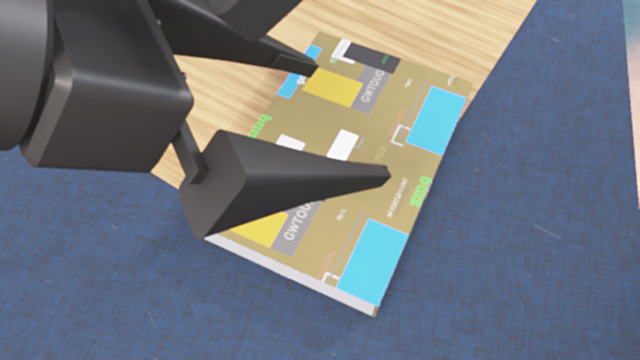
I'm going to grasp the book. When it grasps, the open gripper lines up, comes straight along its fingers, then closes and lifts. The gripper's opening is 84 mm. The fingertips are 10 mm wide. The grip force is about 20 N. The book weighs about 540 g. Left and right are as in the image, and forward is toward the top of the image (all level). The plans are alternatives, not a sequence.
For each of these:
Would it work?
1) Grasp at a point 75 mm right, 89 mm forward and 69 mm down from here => No
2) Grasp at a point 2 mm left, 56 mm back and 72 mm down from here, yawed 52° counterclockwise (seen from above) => No
